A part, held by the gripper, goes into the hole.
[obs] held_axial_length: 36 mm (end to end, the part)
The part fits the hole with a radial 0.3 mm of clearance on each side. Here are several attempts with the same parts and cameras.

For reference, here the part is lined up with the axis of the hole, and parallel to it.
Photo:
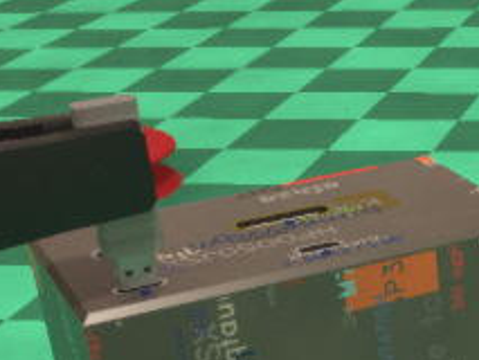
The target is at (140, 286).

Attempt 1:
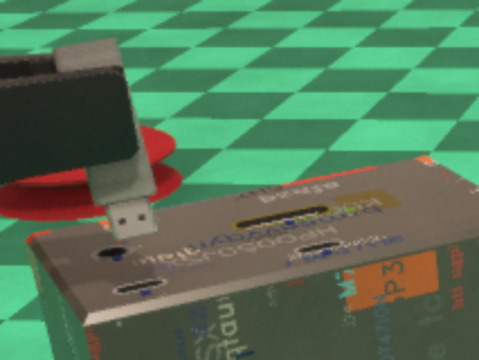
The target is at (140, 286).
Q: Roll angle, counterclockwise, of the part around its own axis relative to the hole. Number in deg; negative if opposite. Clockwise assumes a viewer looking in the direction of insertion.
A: -8
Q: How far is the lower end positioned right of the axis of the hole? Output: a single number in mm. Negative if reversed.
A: 1.2
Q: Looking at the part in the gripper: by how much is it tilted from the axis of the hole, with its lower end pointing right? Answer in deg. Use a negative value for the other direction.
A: 4
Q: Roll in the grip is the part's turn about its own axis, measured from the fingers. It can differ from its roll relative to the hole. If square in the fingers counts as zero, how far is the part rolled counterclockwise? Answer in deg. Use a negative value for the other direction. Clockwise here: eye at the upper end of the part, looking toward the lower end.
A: 1
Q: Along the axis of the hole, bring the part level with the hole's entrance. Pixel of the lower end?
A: (146, 287)

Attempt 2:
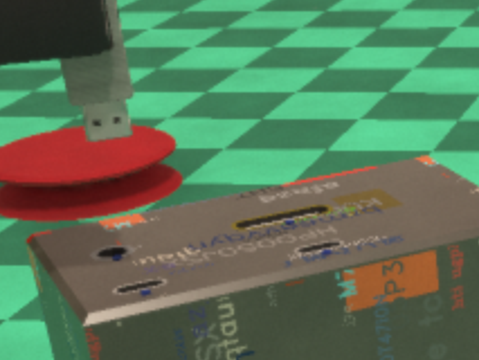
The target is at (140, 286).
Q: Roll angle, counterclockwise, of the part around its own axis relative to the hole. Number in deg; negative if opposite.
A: -10
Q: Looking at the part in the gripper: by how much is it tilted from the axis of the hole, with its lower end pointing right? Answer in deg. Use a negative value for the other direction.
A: 1
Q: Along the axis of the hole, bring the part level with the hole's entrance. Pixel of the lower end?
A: (138, 278)

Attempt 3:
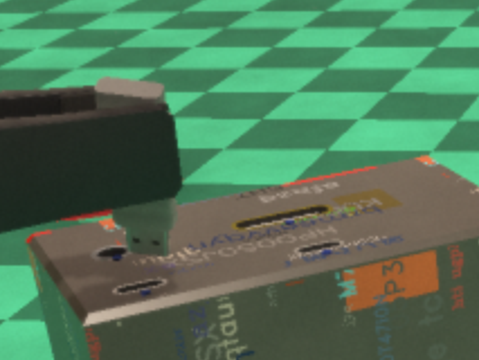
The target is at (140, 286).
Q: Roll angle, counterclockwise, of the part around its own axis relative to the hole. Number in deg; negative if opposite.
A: -31
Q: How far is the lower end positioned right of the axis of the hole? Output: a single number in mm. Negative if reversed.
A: 3.0
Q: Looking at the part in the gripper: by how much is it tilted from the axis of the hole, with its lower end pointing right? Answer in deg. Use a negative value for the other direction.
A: -3
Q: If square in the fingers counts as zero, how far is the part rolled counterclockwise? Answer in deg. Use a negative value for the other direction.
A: -31
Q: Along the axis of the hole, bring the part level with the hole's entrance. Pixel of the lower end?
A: (154, 277)

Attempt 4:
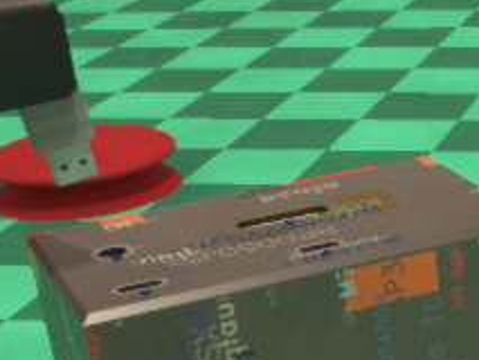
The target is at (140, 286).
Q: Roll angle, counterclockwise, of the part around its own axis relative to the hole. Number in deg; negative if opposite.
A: 2
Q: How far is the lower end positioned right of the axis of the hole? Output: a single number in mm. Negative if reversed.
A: -7.2
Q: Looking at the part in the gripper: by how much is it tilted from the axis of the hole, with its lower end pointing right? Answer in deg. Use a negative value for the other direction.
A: 7
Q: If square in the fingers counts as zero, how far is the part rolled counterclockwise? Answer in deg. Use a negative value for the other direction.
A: -3
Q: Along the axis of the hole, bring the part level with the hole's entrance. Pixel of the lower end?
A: (98, 276)

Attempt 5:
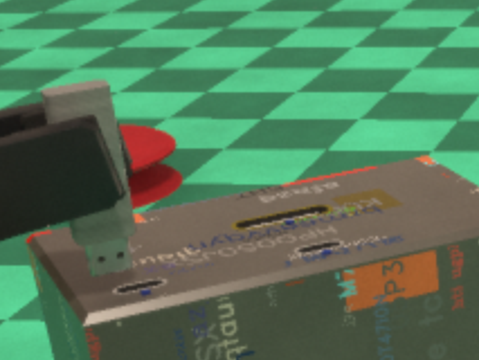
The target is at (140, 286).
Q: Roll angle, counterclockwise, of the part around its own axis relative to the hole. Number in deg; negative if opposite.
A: 2
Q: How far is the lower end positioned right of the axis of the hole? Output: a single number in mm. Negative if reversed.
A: -4.5
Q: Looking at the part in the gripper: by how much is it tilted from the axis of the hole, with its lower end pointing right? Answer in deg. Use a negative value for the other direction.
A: 0
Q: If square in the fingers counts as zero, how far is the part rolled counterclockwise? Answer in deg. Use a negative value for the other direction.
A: 24
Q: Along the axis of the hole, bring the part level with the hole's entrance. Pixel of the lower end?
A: (115, 285)
